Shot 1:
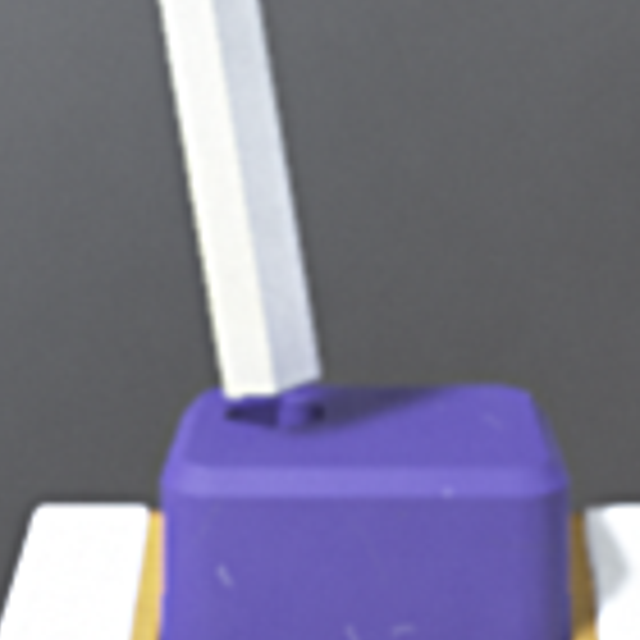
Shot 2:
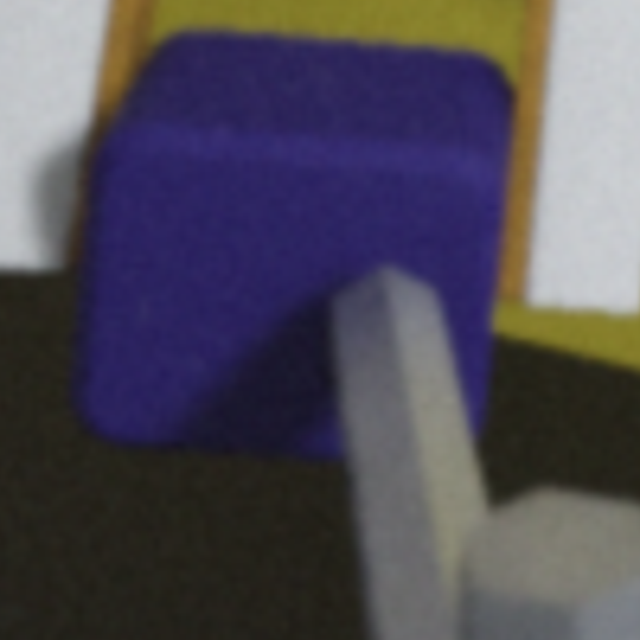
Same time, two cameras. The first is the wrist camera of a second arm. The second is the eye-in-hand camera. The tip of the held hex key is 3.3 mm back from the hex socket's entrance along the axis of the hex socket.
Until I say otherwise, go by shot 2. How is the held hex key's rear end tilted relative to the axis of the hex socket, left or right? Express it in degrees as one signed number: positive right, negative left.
+10

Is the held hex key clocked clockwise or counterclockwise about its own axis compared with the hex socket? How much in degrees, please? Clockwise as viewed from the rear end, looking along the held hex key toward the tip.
5° counterclockwise

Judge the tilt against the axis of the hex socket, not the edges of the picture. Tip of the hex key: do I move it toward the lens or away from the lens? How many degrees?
Toward the lens, 3°

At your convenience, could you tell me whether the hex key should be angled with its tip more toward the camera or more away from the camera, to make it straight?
Toward

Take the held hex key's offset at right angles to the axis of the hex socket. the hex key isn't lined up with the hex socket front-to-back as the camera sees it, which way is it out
forward, toward the camera

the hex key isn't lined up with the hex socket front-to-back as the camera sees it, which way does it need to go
back, away from the camera
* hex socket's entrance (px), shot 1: [277, 410]
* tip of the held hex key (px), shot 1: [273, 383]
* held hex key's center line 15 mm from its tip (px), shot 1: [240, 184]
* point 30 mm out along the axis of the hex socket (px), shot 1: [279, 19]
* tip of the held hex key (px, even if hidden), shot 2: [382, 319]
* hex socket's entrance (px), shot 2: [379, 362]
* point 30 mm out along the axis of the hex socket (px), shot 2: [330, 623]
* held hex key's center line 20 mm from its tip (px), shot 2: [410, 468]
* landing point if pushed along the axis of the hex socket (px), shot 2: [386, 297]
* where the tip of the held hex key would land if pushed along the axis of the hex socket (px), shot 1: [273, 429]
